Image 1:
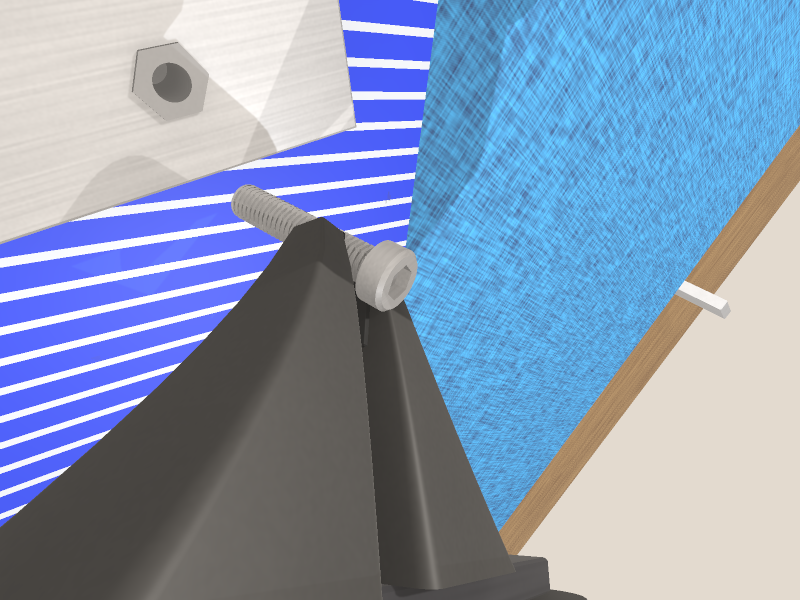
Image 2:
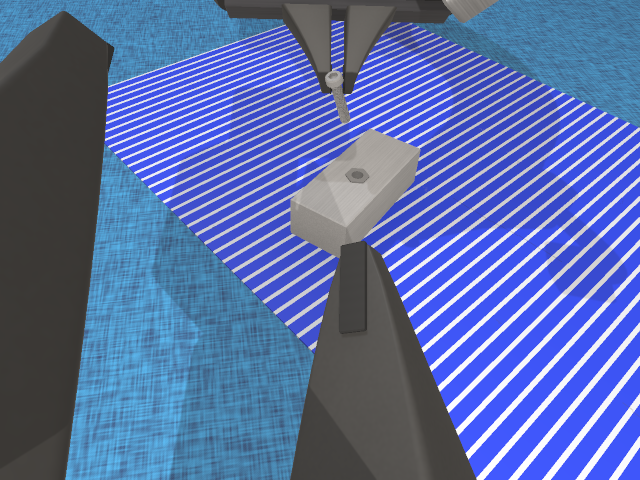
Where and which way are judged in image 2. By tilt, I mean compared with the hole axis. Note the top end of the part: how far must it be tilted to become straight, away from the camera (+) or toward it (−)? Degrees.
11°
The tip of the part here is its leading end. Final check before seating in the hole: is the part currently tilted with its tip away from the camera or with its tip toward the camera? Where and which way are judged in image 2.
It is tilted with its tip 11° away from the camera.
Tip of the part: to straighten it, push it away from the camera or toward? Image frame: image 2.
Toward
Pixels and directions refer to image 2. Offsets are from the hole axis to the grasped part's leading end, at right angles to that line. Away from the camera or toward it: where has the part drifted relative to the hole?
Away from it
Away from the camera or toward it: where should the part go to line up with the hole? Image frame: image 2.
Toward it
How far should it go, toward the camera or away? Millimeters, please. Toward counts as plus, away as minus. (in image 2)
+7.3 mm
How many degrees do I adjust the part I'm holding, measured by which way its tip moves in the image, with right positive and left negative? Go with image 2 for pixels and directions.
-15°
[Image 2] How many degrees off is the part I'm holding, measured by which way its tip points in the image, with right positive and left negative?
15°
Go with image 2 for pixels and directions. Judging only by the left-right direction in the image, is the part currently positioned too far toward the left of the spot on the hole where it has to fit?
Yes
